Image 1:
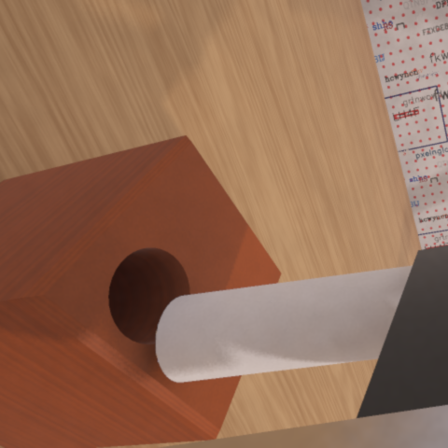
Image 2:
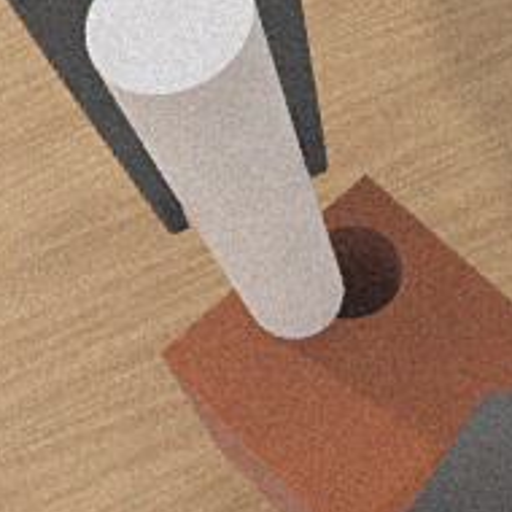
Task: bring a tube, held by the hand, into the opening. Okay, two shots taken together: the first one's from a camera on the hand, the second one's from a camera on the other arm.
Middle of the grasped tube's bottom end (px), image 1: (181, 337)
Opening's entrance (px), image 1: (154, 294)
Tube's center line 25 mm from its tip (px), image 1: (273, 326)
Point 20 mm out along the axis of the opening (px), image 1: (222, 283)
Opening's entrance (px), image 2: (350, 271)
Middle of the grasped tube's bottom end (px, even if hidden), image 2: (295, 293)
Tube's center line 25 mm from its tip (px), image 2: (279, 257)
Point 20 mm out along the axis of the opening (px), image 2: (344, 229)
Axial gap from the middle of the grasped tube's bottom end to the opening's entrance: 1.5 mm
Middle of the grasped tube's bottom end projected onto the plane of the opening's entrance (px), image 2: (296, 296)
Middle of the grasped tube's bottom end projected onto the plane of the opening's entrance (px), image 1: (176, 338)
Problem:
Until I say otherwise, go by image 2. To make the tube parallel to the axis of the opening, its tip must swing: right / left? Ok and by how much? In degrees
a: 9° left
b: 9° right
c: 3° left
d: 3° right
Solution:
c
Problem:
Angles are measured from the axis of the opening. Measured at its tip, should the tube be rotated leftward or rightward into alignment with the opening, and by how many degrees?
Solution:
Leftward, 3°
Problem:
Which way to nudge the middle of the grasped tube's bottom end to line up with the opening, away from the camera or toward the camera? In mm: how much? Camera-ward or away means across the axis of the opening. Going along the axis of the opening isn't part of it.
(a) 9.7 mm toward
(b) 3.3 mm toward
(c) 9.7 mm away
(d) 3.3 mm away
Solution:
d
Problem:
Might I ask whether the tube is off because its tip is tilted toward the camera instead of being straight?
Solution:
No
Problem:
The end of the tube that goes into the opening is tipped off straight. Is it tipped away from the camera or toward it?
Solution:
away
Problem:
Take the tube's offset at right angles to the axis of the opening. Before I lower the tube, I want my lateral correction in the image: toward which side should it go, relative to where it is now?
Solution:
The right.
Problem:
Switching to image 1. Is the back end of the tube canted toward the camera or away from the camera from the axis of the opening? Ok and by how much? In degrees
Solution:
8° away
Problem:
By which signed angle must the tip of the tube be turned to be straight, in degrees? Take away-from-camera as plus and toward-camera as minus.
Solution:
+8°
